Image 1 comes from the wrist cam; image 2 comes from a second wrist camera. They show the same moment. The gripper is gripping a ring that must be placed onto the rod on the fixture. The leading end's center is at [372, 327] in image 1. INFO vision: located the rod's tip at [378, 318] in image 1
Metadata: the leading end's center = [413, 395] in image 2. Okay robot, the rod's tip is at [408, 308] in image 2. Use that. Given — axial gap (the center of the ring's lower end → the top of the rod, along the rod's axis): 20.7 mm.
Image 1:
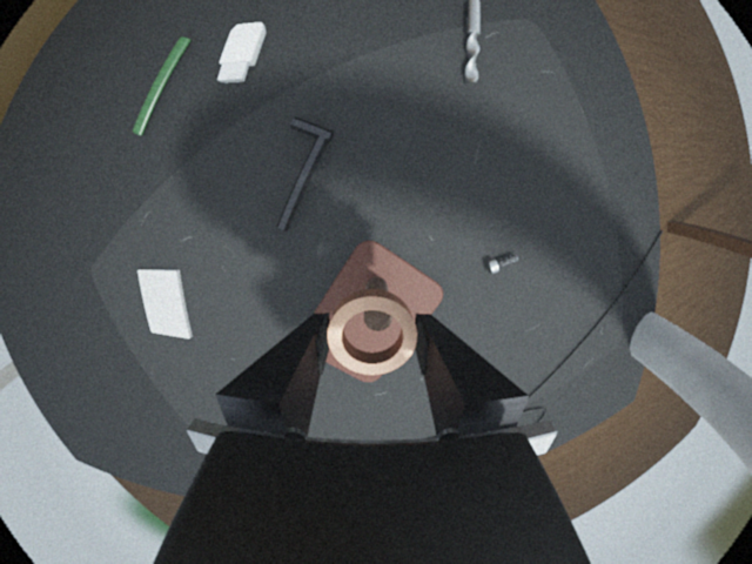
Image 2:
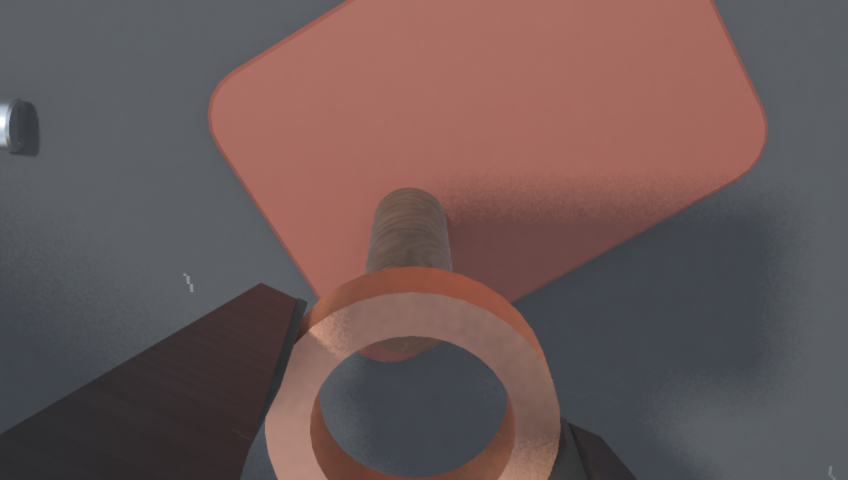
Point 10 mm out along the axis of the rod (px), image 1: [378, 326]
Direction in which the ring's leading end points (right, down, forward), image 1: [-0.02, -0.30, 0.95]
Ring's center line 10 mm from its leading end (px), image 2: [412, 428]
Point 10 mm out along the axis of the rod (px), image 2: [408, 332]
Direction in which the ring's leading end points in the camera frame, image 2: [0.00, -0.30, 0.95]
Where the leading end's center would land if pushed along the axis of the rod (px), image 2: [413, 339]
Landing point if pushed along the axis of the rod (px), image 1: [372, 310]
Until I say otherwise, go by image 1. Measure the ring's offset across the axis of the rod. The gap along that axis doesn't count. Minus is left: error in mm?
-3.1 mm
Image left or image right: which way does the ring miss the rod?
Image left
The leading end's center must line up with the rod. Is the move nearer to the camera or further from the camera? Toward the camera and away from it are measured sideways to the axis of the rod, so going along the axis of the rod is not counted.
Further
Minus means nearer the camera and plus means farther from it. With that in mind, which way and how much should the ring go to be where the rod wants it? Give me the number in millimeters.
+4.6 mm
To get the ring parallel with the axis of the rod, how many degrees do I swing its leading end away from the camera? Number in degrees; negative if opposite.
0
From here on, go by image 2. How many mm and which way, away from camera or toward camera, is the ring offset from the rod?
5.5 mm away from the camera.
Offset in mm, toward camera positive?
-5.5 mm
